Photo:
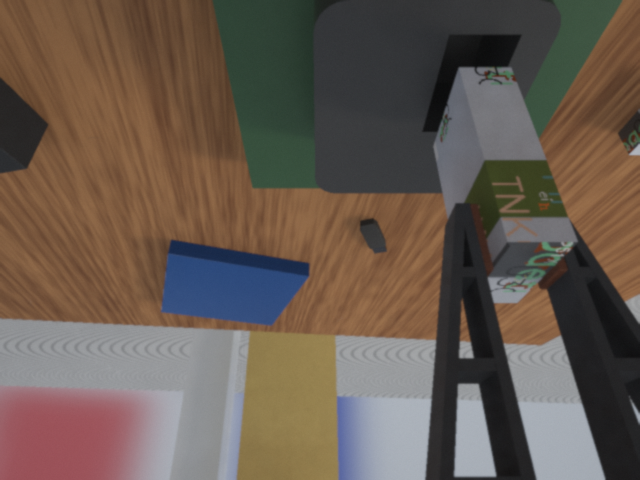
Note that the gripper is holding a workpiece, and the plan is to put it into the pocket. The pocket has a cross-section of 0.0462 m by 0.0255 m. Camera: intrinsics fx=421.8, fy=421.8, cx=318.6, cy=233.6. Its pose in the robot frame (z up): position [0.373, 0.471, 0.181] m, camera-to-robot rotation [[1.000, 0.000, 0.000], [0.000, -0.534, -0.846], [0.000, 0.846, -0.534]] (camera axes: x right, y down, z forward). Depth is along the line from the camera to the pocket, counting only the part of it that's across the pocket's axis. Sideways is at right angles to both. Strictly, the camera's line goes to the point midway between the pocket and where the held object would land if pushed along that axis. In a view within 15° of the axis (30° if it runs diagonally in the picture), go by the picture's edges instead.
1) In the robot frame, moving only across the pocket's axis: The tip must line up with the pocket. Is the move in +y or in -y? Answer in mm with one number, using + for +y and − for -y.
2.9
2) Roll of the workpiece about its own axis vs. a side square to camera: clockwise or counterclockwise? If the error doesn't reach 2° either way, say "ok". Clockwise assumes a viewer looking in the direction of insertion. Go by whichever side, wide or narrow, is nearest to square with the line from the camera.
clockwise
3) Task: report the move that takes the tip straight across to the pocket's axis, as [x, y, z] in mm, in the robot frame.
[0.1, 2.9, 0.0]
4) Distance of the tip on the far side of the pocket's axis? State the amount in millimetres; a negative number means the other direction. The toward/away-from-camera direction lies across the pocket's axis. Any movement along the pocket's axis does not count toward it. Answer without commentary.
2.6
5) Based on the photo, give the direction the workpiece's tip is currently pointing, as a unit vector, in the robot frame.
[0.00, 0.00, -1.00]
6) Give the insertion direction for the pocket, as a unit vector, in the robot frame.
[0.00, 0.00, -1.00]
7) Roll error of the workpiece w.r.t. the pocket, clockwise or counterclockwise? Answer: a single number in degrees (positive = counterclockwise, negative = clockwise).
0
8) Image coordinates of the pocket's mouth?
[466, 88]
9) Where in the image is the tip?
[467, 109]
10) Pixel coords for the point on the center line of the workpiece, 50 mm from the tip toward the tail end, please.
[496, 214]
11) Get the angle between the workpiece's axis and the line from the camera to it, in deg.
45°
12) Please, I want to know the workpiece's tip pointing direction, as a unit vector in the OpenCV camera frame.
[0.00, -0.85, 0.53]
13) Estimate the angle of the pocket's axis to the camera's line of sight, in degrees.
42°
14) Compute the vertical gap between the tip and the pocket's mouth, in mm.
8.5 mm
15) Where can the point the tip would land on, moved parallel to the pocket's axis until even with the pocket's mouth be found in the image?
[464, 94]
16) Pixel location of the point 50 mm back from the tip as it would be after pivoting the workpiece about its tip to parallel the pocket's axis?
[496, 214]
